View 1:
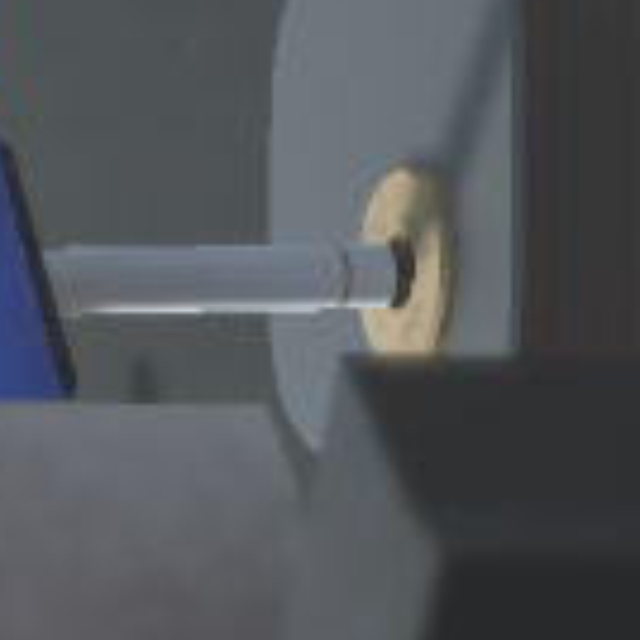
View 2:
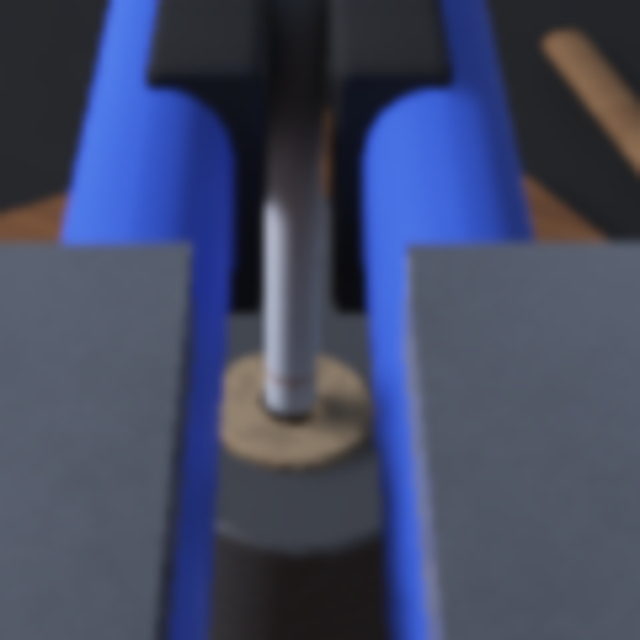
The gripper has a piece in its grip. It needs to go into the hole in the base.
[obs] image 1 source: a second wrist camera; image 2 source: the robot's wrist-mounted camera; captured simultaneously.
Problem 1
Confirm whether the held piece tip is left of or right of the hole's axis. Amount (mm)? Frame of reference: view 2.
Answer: 0 mm

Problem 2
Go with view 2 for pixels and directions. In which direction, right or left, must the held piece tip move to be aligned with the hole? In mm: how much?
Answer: 0 mm

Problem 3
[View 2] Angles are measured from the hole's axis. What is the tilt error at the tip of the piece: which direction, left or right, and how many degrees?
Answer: Right, 3°

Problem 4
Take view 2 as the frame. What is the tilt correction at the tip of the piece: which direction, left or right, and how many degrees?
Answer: Left, 3°

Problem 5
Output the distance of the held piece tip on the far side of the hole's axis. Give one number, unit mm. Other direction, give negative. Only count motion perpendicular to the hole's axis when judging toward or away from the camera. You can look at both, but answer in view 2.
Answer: -1
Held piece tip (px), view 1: (383, 275)
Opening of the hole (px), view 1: (397, 269)
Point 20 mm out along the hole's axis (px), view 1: (116, 260)
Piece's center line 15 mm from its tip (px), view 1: (170, 279)
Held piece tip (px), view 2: (291, 396)
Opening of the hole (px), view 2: (293, 402)
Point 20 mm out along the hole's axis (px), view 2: (309, 213)
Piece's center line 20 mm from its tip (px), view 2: (295, 206)
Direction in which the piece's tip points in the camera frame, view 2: [-0.02, 0.88, 0.47]
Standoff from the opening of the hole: 1 mm
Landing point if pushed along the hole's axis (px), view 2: (290, 406)
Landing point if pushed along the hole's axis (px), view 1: (398, 276)

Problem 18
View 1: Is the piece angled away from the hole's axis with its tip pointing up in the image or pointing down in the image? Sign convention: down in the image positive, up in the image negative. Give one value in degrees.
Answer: -3
